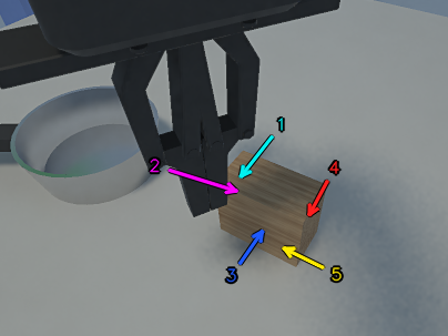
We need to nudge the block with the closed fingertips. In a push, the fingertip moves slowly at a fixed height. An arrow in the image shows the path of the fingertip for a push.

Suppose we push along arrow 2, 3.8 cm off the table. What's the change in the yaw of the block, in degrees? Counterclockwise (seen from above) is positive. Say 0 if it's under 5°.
0
